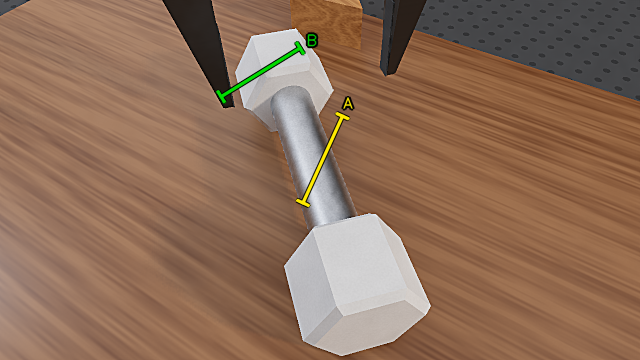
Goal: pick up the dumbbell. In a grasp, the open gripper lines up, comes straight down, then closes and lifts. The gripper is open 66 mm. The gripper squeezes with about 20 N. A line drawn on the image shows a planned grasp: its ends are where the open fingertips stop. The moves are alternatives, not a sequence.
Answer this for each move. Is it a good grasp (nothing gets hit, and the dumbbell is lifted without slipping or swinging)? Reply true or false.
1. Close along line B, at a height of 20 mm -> false
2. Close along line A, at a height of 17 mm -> false
